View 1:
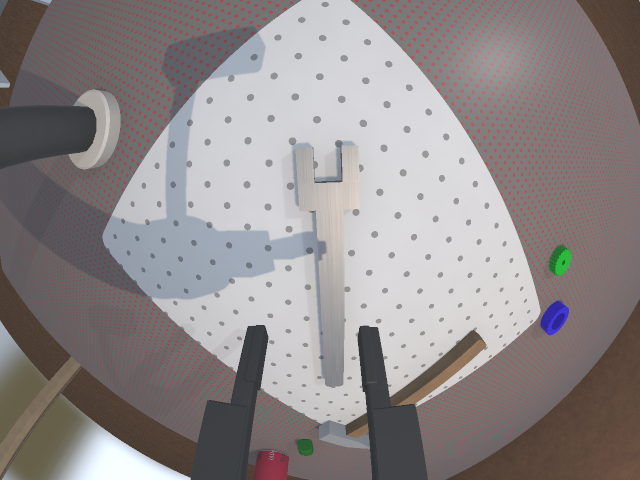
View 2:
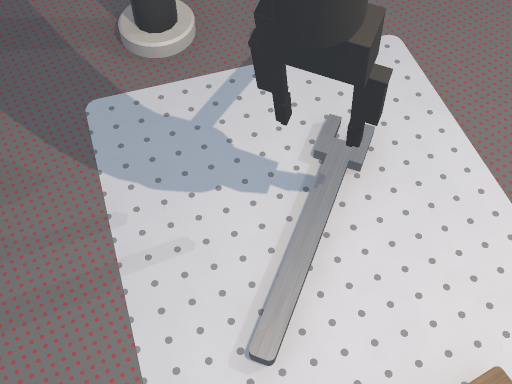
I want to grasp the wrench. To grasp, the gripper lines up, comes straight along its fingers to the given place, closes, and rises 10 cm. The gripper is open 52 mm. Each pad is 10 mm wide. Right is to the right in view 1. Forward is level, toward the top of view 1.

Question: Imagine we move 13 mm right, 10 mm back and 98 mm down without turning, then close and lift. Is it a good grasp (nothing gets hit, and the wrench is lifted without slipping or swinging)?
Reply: Yes.
